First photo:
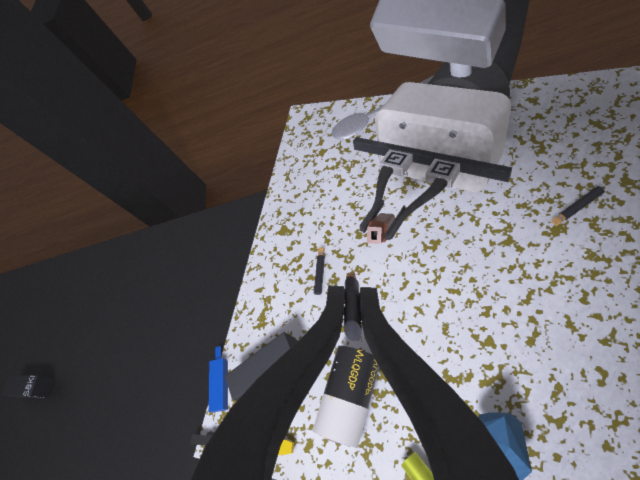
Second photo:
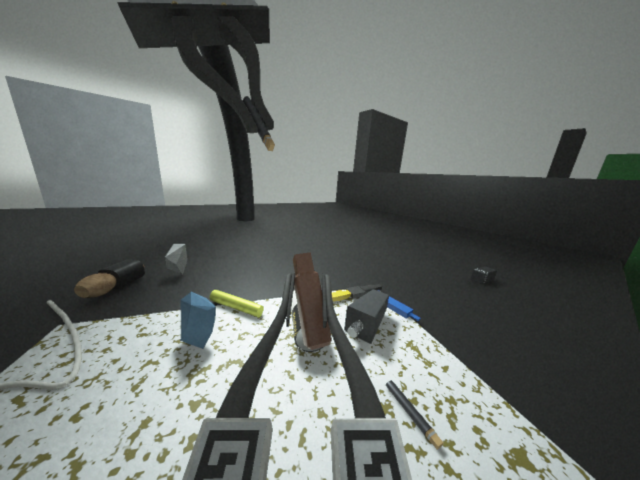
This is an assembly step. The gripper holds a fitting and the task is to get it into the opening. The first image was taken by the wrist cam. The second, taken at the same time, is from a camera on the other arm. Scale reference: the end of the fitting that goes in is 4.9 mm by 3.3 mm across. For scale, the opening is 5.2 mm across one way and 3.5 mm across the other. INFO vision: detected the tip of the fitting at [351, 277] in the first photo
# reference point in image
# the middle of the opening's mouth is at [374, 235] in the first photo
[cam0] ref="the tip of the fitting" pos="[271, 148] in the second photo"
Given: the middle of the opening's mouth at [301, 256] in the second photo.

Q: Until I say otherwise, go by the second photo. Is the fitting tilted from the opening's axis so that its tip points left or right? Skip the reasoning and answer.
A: right
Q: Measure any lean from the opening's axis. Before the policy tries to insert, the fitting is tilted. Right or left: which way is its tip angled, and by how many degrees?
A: Right, 15 degrees
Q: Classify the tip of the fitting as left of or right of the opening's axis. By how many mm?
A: 5.5 mm left
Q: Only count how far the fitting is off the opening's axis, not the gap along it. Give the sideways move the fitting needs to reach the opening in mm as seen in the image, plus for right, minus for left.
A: +5.5 mm
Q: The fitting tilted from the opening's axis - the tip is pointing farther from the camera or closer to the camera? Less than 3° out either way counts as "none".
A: none
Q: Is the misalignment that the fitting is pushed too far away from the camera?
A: Yes
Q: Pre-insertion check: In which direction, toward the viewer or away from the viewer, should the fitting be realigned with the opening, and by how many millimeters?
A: Toward the viewer, 1.2 mm
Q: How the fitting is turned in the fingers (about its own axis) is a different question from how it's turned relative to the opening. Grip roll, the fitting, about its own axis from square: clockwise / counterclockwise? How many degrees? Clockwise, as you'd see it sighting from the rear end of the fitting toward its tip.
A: Can't tell exactly from this view: probably between 3° clockwise and 25° counterclockwise. A closer look or another angle would help.
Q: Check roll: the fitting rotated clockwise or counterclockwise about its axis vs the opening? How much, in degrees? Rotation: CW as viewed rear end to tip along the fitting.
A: Hard to tell from this view: probably between 6° clockwise and 22° counterclockwise. A closer look or another angle would help.
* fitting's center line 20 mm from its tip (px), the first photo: [352, 298]
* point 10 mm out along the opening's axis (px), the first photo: [370, 239]
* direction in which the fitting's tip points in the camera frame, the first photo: [0.07, -0.29, 0.96]
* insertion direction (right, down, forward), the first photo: [0.32, -0.22, 0.92]
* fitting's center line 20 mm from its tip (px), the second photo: [259, 125]
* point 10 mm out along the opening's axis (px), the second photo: [297, 237]
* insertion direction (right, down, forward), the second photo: [0.21, 0.93, -0.32]
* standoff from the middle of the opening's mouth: 70.5 mm
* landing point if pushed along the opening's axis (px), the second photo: [290, 258]
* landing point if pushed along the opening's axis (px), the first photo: [383, 239]
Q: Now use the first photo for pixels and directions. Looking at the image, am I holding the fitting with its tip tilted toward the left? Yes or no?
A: Yes
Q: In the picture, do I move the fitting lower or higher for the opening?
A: Move it higher in the picture.
